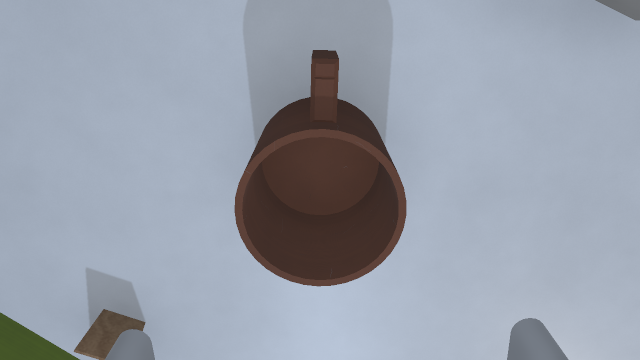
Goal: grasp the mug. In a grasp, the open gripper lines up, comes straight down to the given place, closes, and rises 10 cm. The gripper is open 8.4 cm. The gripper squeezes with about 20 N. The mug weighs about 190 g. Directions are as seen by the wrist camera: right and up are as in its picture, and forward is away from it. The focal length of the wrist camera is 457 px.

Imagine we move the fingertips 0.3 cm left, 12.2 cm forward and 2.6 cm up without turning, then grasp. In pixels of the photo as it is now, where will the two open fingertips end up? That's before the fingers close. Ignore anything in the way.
[235, 212] and [401, 207]

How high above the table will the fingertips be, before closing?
5.5 cm

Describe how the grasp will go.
It's held firmly, and lifts cleanly.

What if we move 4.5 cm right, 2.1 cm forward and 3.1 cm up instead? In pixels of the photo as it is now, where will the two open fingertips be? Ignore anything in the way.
[340, 219] and [634, 210]

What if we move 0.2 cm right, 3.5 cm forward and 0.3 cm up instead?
[202, 303] and [467, 296]
